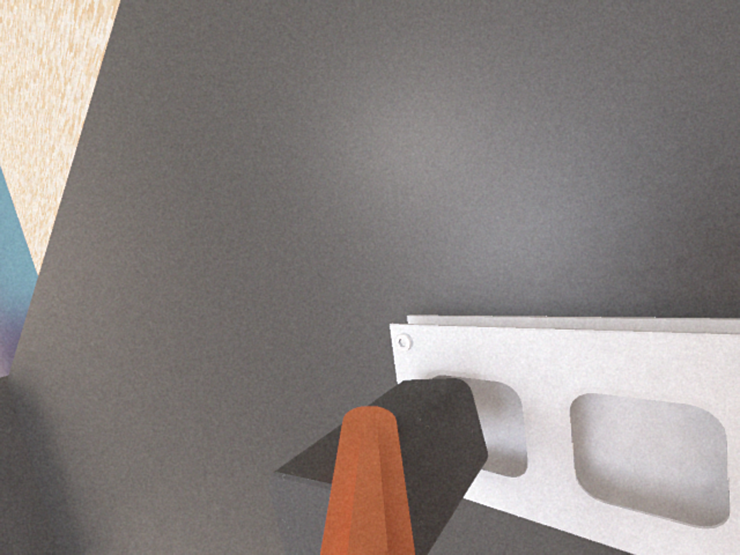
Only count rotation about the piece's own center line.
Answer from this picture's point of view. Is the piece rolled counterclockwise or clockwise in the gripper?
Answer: Counterclockwise
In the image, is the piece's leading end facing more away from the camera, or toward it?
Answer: Away
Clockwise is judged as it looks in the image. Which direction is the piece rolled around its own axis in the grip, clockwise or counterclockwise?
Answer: Counterclockwise
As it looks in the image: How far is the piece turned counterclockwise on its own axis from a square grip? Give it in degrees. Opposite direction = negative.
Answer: 19
